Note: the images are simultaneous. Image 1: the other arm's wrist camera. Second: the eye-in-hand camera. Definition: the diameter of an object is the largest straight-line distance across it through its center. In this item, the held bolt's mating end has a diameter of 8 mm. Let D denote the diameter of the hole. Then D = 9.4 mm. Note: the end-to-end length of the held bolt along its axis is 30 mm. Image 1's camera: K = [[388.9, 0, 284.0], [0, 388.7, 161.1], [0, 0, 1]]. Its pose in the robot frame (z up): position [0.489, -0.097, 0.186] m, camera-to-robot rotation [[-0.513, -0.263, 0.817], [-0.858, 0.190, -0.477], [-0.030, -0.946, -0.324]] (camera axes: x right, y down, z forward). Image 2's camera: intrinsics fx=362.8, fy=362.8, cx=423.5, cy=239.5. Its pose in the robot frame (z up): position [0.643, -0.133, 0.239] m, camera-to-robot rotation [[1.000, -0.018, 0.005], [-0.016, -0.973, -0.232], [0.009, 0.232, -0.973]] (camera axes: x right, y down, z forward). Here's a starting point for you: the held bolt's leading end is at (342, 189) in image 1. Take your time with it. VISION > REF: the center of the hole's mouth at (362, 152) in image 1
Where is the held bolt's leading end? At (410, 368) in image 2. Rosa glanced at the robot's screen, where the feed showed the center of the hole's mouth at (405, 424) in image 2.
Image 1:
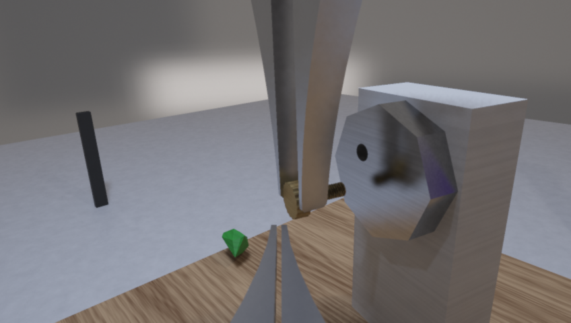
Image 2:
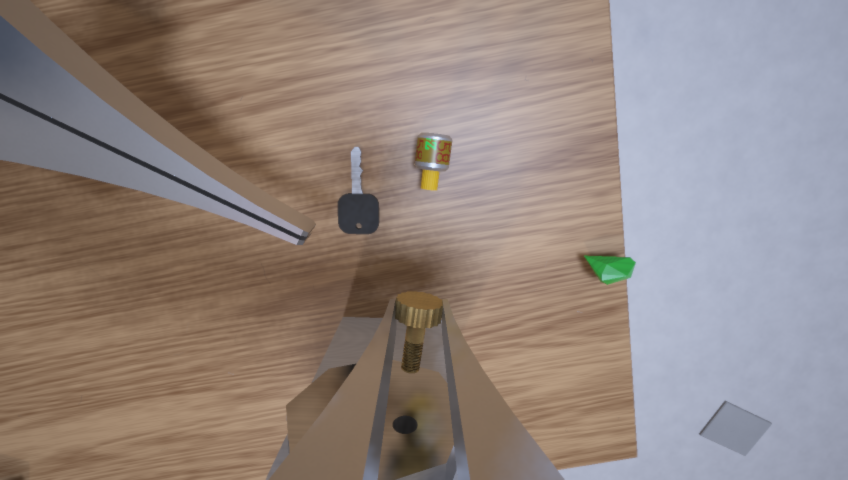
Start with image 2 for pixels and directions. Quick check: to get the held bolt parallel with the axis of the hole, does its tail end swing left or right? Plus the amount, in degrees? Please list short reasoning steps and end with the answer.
Tip at (410, 368)
30 mm back along its center line: (420, 300)
If it were straight, that would be at (412, 300)
The difference has a component of 7.5 px right
At about 2.53 px/mm, that's 7.5 / 2.53 = 3.0 mm
Its tail end leans asin(3.0 / 30) = 6° that way, so its tip points left
Final answer: 6° left
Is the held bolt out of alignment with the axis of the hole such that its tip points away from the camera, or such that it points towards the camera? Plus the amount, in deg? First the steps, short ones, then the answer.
If it were straight, the held bolt would be seen about 57° from end-on
It's seen about 59° from end-on
Its tail end leans 59 - 57 = 2° away from the camera, so its tip points towards the camera
Final answer: 2° towards
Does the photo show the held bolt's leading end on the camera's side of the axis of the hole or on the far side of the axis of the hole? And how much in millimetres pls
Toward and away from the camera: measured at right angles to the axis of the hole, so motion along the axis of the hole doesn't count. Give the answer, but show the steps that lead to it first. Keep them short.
Image 2: tip at (410, 368), hole at (405, 424)
Image 1: tip at (342, 189), hole at (362, 152)
Let g be the gap along the axis, d the offset away from image 2's camera, and s the offset to the right in image 2
s ≈ 1.2 mm
In image 2 it looks 20.7 mm out along the axis: 0.76 g + 0.65 d = 20.7
In image 1 it looks 16.8 mm across the axis (down is positive): 0.93 d - 0.37 s = 16.8
Solving: g = 11.4 mm, d = 18.5 mm
Final answer: 18.5 mm to the far side
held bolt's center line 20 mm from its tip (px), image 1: (308, 196)
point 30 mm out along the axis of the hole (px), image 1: (313, 162)
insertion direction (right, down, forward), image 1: [0.89, -0.17, 0.43]
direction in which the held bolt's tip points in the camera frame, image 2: [-0.14, 0.97, 0.20]
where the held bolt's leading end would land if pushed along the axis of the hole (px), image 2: (409, 392)
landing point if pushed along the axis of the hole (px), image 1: (359, 184)
